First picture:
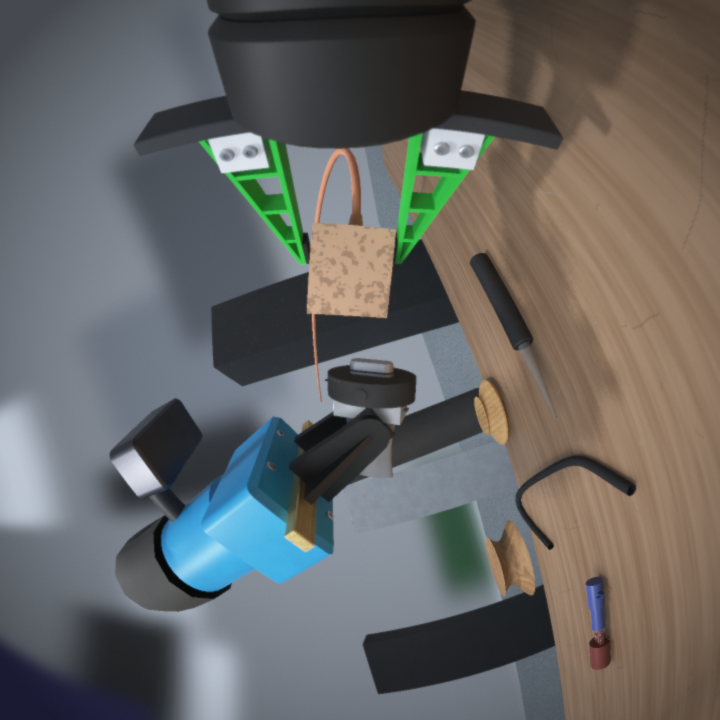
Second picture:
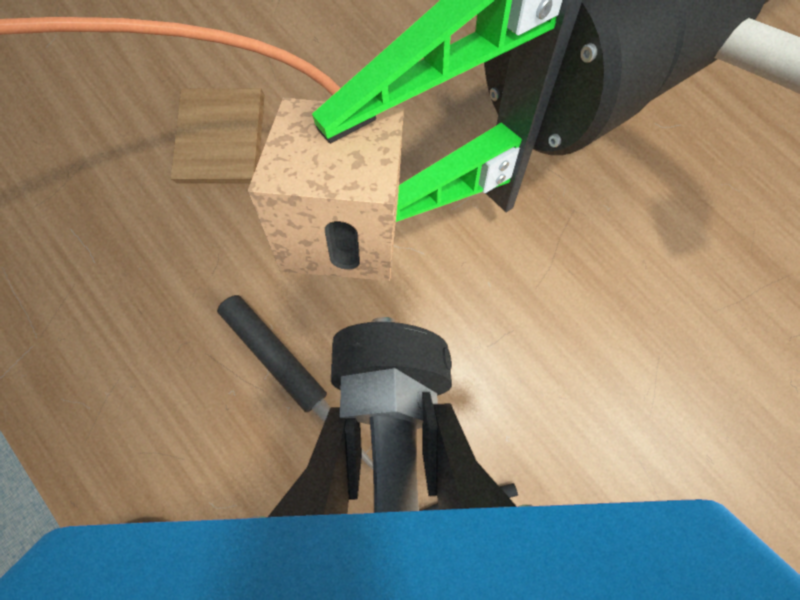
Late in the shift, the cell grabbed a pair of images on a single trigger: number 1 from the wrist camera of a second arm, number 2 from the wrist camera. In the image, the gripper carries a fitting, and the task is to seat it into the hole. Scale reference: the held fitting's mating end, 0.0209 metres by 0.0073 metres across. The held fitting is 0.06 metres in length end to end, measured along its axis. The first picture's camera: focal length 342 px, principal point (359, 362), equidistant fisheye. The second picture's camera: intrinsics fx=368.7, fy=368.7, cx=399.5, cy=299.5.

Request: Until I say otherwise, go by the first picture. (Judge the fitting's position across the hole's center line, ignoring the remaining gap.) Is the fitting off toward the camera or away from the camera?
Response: toward the camera
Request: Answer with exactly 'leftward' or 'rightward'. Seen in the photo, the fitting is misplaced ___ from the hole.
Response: rightward
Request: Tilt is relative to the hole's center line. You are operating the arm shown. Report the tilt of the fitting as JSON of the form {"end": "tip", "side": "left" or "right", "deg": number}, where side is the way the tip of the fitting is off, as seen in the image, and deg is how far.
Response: {"end": "tip", "side": "left", "deg": 4.5}
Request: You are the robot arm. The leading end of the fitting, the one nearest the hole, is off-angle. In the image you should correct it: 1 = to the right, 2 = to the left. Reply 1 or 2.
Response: 1
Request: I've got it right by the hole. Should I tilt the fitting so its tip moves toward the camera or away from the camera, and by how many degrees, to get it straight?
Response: Tip toward the camera, 5.5°
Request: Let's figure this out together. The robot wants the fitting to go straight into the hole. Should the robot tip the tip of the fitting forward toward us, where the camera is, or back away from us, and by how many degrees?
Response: Forward toward us, 5.5 degrees.
